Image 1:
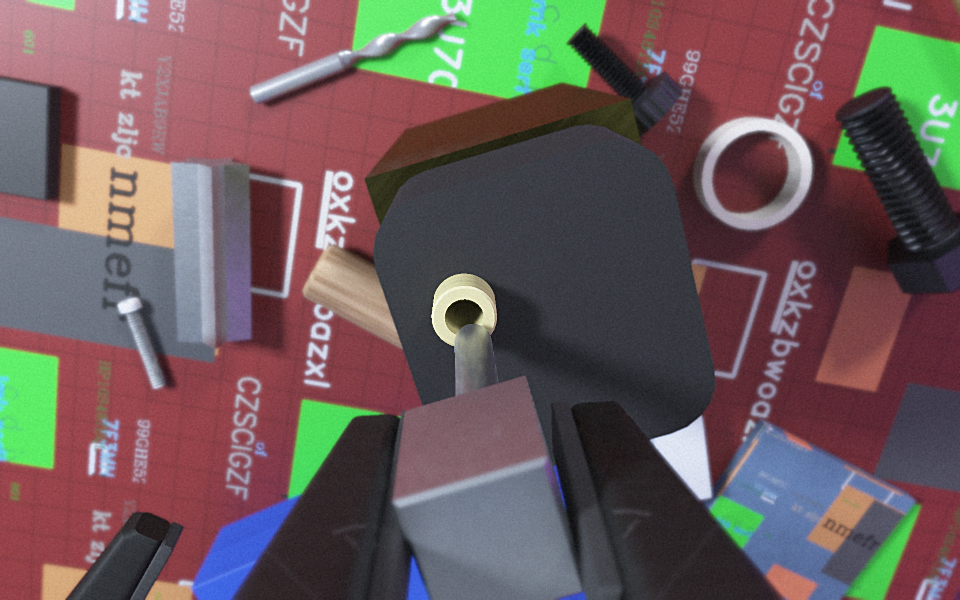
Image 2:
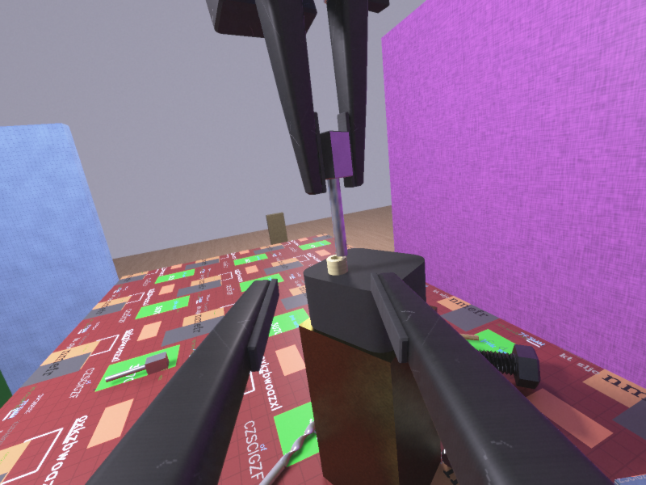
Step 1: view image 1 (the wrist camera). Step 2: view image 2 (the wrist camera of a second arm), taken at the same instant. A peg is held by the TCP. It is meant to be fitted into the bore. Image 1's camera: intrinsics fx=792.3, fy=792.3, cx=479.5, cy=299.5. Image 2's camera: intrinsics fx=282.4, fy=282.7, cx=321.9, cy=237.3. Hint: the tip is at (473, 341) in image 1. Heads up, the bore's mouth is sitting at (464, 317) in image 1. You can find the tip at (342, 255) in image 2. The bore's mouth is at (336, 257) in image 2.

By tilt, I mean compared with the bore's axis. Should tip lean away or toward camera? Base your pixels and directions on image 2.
away

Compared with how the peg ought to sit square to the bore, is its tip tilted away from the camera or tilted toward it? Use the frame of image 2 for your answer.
Toward it

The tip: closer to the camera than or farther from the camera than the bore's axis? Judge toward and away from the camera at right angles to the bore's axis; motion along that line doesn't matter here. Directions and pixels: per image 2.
Closer
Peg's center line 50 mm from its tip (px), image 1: (486, 482)
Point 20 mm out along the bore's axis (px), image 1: (464, 360)
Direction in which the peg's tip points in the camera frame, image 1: [-0.04, -0.26, 0.97]
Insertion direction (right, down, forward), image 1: [-0.02, -0.29, 0.96]
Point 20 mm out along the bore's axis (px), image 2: (332, 222)
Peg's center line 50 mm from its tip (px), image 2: (331, 160)
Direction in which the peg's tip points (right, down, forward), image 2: [0.13, 0.97, 0.21]
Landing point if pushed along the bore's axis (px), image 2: (342, 258)
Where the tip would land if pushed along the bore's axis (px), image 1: (472, 337)
